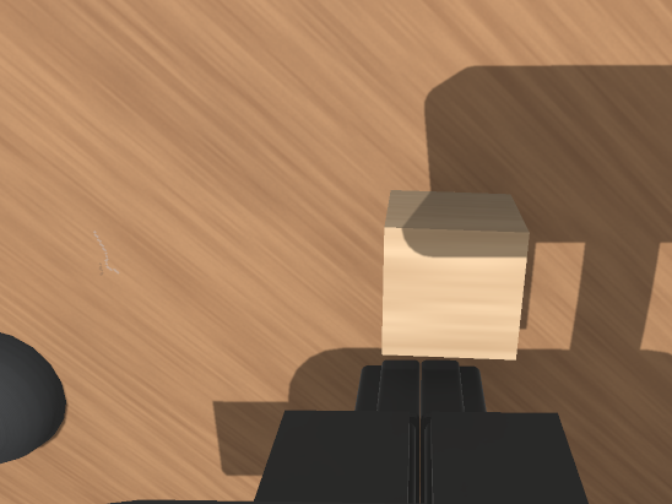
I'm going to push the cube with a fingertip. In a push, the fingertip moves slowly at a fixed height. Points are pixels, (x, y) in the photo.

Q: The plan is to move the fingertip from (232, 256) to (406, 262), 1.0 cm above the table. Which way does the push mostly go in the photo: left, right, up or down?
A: right

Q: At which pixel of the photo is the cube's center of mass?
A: (449, 270)

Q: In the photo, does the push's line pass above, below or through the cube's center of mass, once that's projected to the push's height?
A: Through it

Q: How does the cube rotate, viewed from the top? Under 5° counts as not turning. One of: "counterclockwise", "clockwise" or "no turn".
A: no turn
